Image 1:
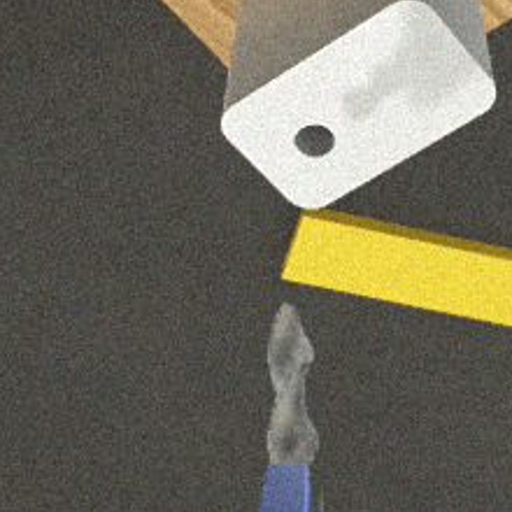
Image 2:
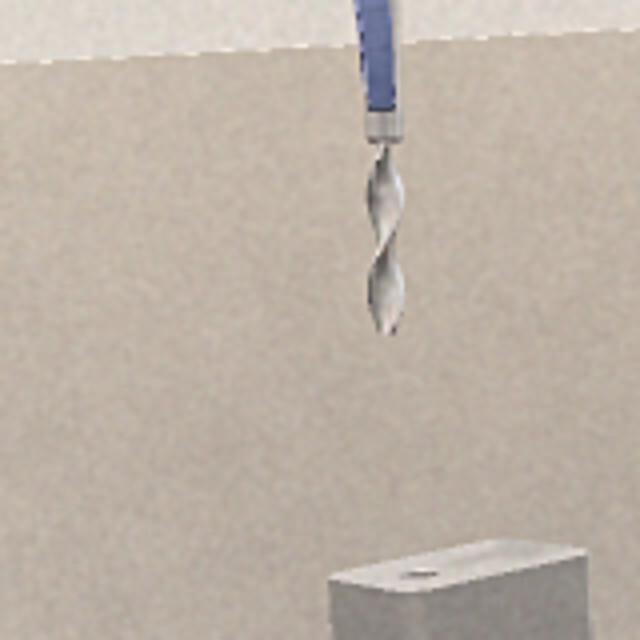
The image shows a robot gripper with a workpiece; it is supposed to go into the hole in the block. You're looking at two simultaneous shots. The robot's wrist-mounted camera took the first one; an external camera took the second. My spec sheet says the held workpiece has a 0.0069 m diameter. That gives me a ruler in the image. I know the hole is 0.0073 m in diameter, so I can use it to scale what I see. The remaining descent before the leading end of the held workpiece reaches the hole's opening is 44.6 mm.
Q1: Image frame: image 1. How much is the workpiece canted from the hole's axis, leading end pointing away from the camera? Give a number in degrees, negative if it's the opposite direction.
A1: 6
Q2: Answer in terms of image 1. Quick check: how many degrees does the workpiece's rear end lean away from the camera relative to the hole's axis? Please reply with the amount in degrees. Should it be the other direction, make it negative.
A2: -6
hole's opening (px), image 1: (314, 141)
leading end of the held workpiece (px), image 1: (290, 320)
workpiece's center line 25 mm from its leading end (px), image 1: (293, 441)
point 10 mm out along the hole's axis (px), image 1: (313, 176)
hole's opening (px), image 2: (418, 574)
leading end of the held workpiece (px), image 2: (386, 333)
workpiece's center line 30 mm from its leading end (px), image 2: (384, 167)
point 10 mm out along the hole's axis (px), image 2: (415, 520)
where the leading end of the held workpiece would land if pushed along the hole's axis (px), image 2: (403, 575)
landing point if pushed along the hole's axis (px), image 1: (299, 141)
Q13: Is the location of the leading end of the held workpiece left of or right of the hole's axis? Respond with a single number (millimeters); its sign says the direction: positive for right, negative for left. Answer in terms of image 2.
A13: -2.8
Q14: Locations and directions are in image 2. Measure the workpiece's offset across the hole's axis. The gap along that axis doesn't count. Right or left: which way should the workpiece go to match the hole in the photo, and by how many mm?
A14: Right, 2.8 mm
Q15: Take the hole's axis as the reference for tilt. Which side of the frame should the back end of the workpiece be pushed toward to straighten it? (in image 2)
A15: Left
